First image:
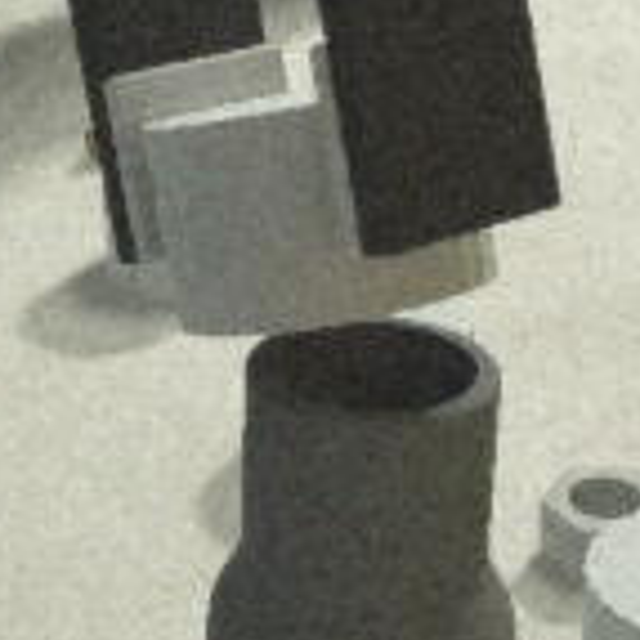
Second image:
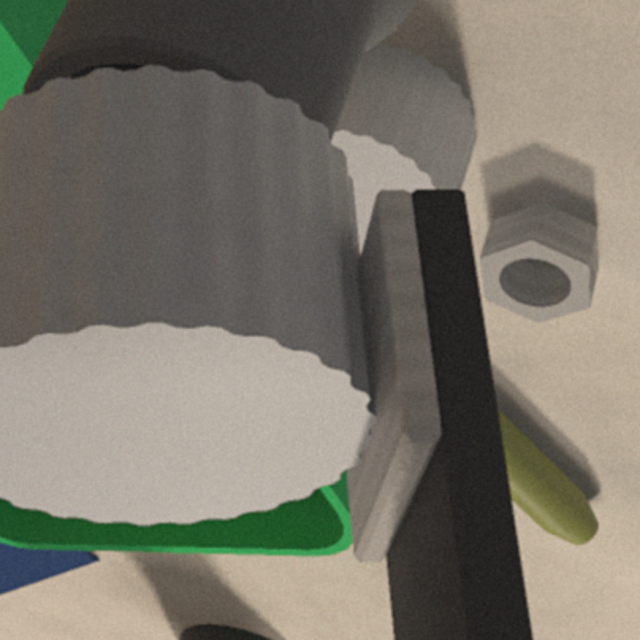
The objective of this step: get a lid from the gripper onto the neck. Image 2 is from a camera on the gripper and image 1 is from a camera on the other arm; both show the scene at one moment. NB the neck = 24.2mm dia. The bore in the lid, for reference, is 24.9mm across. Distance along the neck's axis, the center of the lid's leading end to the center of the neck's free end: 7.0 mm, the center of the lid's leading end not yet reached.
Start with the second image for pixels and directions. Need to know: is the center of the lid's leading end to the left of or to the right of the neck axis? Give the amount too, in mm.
Right, 0.6 mm

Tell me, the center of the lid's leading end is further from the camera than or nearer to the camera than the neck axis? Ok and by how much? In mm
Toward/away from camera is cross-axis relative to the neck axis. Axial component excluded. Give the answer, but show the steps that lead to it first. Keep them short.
The second image: leading end at (148, 206), neck at (161, 157)
The first image: leading end at (339, 299), neck at (372, 365)
Let g be the gap along the axis, d the offset away from the second image's camera, and s the offset to the right in the second image
s ≈ 0.6 mm
In the second image it looks 3.6 mm out along the axis: 0.8 g + 0.6 d = 3.6
In the first image it looks -3.3 mm across the axis (right is positive): 0.88 d - 0.48 s = -3.3
Solving: g = 7.1 mm, d = -3.4 mm
Answer: Nearer, 3.4 mm

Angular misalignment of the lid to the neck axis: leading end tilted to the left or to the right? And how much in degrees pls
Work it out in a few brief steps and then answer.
Leading end at (148, 206)
10 mm back along its center line: (148, 322)
If it were straight, that would be at (100, 315)
The difference has a component of 46.8 px to the right
At about 14.34 px/mm, that's 46.8 / 14.34 = 3.3 mm
Its back end leans asin(3.3 / 10) = 19° that way, so its leading end points to the left
Answer: Left, 19°

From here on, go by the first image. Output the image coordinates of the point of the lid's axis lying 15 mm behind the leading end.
(310, 140)

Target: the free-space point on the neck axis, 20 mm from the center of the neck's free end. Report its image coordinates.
(381, 165)

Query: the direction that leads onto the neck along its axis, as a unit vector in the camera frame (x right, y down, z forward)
[0.00, 0.91, 0.41]

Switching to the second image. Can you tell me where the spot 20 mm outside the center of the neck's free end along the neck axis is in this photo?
(68, 366)

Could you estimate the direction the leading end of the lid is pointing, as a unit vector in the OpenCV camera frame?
[0.00, -0.87, 0.49]

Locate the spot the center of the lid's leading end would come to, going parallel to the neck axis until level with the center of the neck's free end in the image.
(179, 136)

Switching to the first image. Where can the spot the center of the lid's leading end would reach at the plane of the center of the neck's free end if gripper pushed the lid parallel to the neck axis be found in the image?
(336, 368)
